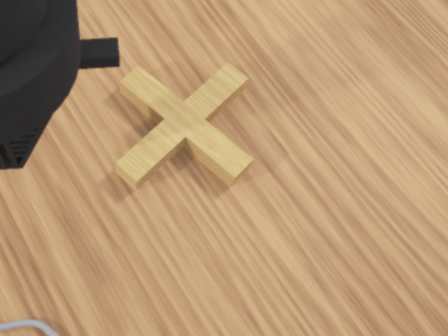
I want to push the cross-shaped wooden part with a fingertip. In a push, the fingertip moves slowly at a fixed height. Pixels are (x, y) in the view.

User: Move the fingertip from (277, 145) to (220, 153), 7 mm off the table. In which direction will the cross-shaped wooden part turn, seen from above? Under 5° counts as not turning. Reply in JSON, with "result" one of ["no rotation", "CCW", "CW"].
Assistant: {"result": "CW"}
